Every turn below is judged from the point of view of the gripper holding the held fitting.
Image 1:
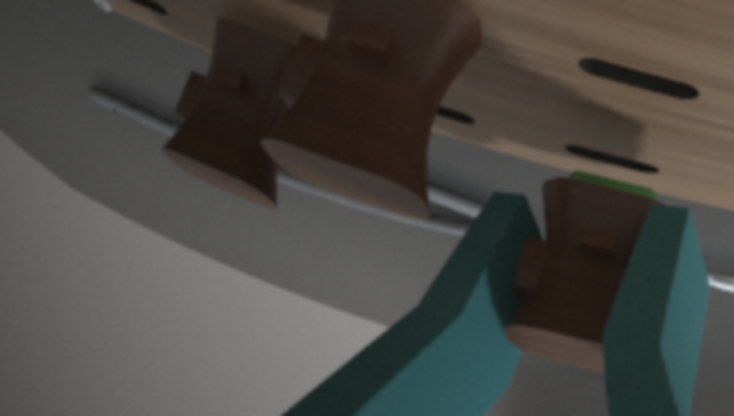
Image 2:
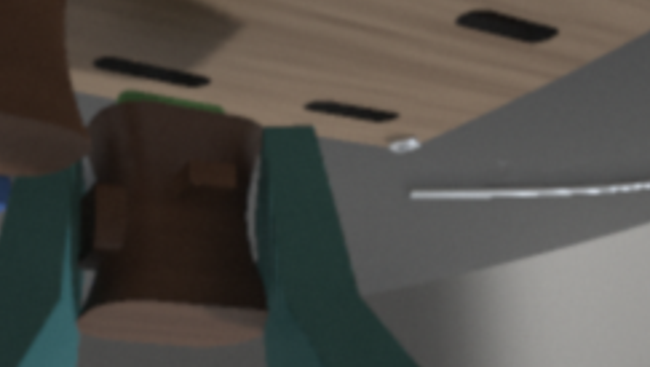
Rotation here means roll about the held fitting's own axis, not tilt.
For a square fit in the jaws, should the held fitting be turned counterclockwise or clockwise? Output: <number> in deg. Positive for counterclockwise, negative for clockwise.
22
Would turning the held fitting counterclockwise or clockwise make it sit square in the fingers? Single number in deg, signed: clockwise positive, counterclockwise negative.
-22
